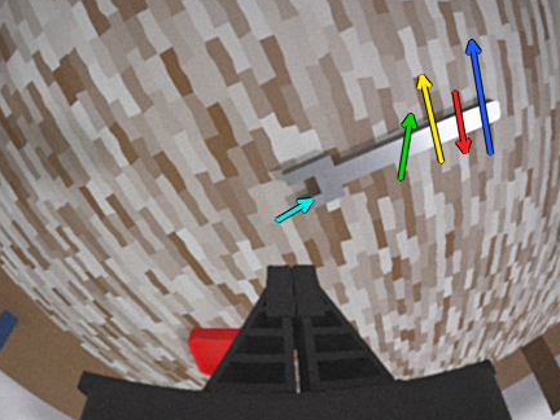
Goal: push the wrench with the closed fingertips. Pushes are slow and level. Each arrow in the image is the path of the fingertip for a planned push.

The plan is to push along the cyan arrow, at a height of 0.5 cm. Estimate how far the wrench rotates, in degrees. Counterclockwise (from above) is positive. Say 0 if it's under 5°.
0

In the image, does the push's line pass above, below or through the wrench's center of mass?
Through it

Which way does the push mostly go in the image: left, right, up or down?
right
